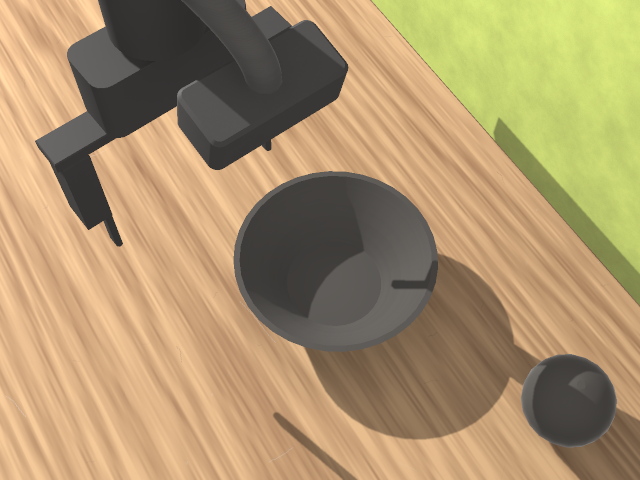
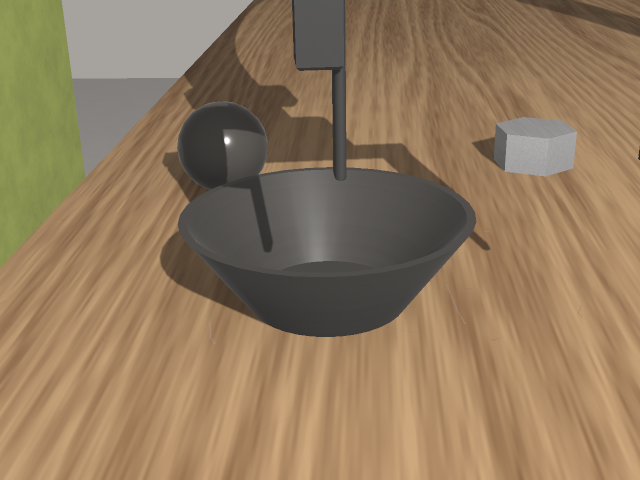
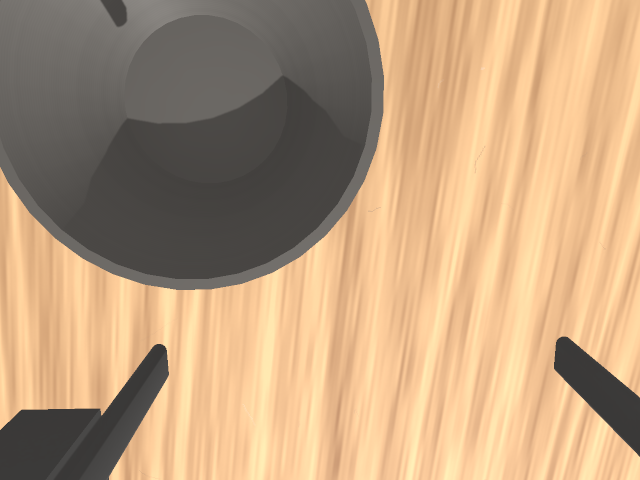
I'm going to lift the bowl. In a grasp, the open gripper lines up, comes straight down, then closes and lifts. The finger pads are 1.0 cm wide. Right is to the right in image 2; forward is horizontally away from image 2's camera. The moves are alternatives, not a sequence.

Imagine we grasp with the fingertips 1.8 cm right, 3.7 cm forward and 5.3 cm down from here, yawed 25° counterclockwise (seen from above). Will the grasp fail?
Yes.

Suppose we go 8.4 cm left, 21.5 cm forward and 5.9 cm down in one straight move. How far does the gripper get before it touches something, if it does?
About 19.3 cm

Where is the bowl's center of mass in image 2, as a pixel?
[327, 262]

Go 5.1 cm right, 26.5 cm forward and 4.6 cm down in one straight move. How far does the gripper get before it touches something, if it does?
All the way
